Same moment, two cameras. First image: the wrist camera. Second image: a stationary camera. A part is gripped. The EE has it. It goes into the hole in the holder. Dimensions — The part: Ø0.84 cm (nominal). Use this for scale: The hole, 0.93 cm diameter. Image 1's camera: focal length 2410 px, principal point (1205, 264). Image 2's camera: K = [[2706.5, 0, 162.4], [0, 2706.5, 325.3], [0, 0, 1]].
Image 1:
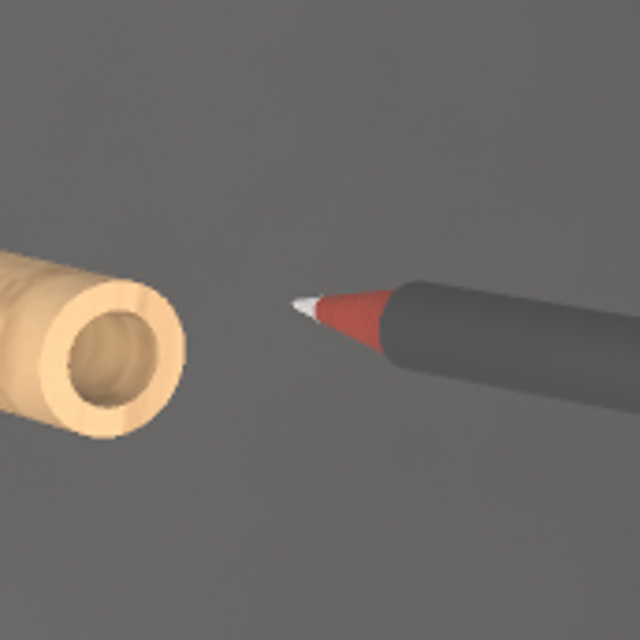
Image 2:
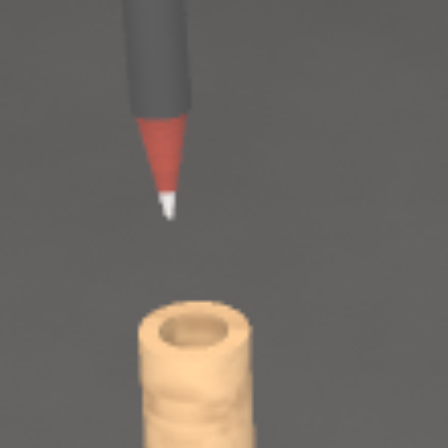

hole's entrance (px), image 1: (114, 359)
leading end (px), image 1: (296, 304)
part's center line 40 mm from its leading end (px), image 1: (603, 359)
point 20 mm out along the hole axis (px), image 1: (250, 395)
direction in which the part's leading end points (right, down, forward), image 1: [-0.86, -0.11, 0.50]
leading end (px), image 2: (169, 216)
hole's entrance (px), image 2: (193, 330)
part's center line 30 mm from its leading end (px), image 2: (153, 11)
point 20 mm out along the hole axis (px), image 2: (187, 198)
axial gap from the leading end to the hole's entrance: 10.0 mm
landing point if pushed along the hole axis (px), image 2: (172, 280)
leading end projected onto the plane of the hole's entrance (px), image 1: (230, 288)

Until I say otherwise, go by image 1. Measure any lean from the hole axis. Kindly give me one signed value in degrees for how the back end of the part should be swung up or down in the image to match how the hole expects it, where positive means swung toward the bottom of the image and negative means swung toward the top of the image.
+2°

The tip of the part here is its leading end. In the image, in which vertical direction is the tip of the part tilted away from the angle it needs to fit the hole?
Down

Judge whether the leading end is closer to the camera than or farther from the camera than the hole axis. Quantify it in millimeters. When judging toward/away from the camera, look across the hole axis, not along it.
farther, 10.0 mm

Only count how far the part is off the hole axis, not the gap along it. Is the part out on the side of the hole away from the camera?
Yes

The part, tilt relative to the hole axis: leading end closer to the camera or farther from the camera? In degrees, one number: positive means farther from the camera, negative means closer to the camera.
-1

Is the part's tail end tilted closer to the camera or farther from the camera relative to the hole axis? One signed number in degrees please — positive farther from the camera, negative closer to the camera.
1

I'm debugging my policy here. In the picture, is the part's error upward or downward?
Upward

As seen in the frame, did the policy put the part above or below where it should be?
Above

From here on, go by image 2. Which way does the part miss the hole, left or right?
left

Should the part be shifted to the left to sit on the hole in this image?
No
